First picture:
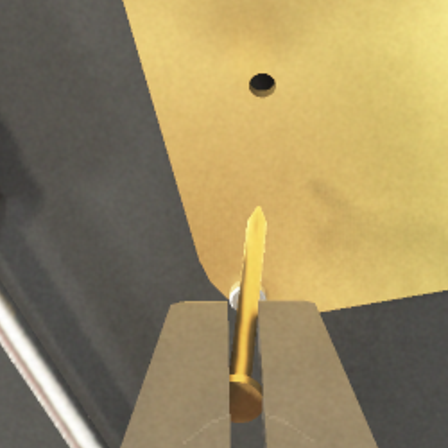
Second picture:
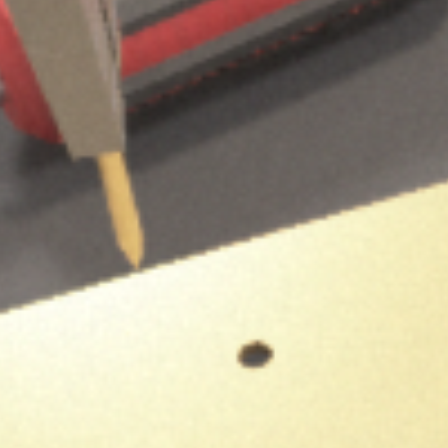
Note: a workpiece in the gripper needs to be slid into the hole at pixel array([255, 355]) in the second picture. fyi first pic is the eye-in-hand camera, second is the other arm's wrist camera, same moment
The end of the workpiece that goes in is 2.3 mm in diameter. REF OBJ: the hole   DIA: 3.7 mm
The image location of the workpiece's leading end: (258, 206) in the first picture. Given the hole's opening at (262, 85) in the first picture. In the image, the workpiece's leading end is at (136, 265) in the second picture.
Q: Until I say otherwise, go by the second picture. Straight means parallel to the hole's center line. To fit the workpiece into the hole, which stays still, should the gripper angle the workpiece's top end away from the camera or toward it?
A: Angle the top end 4 degrees toward the camera.

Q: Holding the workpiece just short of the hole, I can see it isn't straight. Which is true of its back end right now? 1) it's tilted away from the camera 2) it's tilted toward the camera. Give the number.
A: 1

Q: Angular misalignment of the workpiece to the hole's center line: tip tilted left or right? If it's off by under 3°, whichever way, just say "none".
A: none

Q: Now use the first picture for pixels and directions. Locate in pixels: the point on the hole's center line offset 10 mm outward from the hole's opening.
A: (263, 123)

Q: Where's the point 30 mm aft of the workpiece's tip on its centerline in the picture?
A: (239, 382)

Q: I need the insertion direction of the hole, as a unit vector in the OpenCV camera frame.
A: [0.01, -0.37, 0.93]

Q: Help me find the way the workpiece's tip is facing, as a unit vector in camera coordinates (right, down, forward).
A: [0.08, -0.37, 0.93]

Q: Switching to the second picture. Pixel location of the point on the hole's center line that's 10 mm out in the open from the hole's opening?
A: (239, 289)

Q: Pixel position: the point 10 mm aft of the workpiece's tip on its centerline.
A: (117, 188)

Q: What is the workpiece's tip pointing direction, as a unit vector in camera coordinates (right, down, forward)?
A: [0.03, 0.63, 0.78]

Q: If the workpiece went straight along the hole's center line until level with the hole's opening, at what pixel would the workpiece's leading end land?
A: (163, 362)

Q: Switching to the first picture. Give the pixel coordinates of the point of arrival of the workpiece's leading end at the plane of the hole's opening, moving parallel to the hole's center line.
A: (258, 144)

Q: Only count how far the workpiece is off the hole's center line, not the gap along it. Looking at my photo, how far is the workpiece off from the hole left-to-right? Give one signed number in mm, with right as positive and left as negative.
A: -1 mm

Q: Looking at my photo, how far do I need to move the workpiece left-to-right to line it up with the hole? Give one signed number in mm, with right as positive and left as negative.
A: +1 mm
